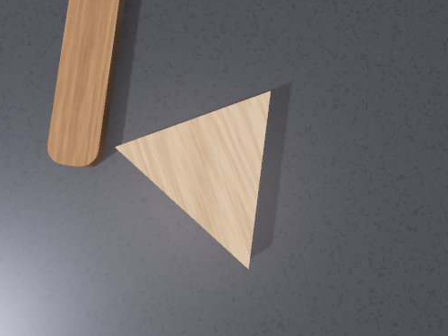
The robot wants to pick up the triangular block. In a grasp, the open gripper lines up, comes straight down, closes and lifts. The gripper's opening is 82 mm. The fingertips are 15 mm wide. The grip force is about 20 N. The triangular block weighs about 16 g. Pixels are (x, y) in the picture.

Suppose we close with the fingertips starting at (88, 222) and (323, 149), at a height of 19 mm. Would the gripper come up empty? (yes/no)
yes
